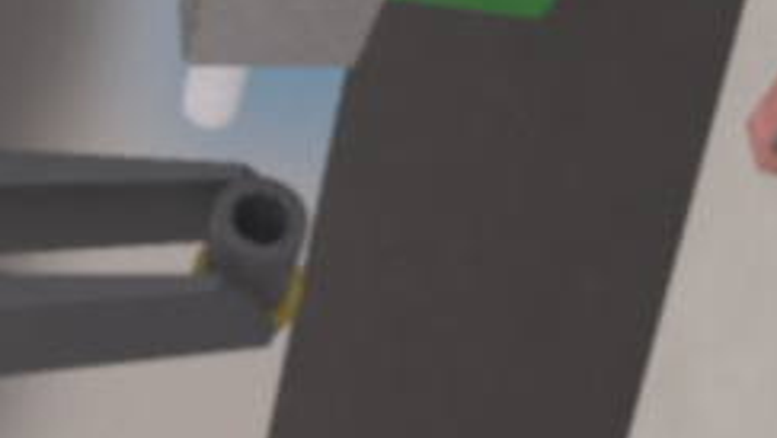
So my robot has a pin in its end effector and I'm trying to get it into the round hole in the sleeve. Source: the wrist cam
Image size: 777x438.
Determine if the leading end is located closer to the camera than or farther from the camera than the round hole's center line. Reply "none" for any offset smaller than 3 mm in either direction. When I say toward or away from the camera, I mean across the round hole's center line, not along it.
farther

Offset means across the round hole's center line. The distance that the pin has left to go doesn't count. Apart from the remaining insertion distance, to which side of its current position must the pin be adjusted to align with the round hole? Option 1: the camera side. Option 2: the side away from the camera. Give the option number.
1

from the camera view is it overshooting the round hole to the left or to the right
to the left

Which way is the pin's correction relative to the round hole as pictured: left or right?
Right

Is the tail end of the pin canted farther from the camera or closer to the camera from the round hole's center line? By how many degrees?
0°

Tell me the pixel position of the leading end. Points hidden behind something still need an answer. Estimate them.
(209, 107)

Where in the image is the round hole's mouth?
(261, 217)

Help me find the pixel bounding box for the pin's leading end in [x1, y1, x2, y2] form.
[188, 89, 229, 125]

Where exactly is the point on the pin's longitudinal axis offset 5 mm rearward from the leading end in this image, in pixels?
(213, 88)

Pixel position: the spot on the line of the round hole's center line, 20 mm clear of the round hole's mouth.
(279, 144)

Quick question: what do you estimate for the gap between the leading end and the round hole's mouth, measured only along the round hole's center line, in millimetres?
13.4

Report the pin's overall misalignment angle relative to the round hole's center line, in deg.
2
